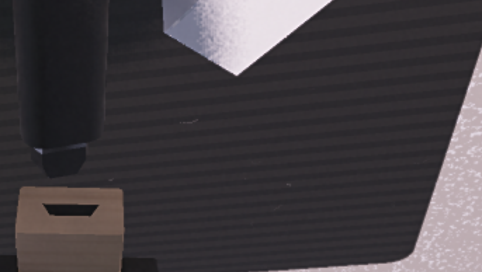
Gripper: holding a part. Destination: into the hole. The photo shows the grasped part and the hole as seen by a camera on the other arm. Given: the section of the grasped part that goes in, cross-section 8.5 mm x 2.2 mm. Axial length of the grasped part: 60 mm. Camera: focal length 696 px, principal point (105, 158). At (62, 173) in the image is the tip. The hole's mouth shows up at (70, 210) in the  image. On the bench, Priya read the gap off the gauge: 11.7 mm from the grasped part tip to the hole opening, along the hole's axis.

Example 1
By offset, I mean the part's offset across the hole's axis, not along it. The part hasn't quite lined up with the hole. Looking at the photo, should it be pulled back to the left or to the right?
It should be pulled back to the right.
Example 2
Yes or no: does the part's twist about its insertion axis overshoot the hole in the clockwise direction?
No
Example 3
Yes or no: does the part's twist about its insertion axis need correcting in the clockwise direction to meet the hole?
Yes
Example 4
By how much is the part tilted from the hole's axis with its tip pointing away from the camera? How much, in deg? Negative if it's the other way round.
-1
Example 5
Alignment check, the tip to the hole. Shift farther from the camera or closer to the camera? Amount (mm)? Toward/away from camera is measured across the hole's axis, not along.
Farther, 4 mm
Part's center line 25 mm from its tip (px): (61, 18)
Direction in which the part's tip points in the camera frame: [-0.03, 0.76, 0.65]
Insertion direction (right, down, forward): [-0.04, 0.75, 0.66]
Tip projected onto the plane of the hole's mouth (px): (62, 228)
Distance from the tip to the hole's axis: 4 mm
